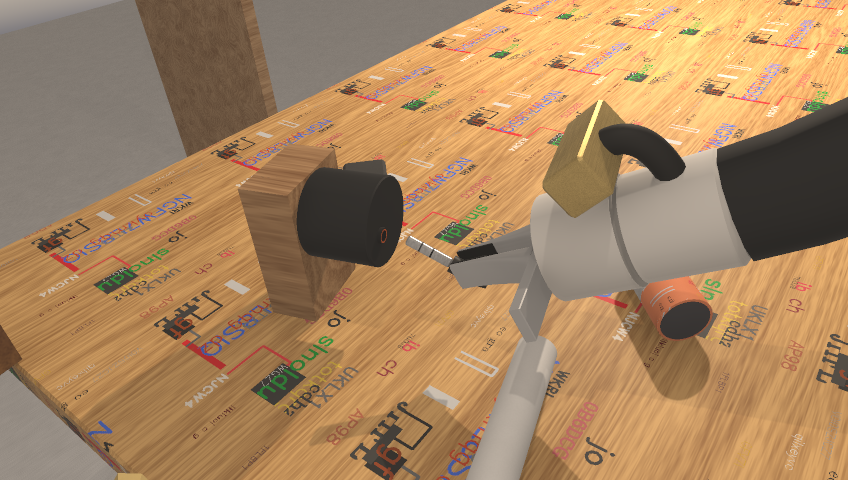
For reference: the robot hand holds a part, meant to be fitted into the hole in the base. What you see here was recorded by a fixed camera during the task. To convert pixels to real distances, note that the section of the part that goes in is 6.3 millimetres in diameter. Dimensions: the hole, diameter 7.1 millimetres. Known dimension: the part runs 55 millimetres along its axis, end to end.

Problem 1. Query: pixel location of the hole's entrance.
(383, 235)
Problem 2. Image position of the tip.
(407, 239)
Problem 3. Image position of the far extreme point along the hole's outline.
(386, 236)
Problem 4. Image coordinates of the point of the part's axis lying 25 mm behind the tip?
(443, 259)
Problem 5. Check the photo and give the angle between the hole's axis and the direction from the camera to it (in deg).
67°
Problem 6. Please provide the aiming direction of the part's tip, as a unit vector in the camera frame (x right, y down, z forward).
[-0.88, -0.47, 0.07]
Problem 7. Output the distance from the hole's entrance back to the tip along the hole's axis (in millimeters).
15.2 mm
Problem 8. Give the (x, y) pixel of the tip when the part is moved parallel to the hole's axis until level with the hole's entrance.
(383, 235)
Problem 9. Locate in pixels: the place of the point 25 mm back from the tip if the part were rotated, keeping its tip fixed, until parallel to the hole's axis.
(446, 245)
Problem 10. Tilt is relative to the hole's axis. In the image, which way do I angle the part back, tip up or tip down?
Tip down
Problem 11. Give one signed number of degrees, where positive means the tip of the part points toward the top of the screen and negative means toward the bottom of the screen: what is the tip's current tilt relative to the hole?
19
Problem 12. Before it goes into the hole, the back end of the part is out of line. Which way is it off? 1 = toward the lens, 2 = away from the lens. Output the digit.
2
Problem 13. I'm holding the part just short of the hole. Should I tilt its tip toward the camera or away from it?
Away from the camera.
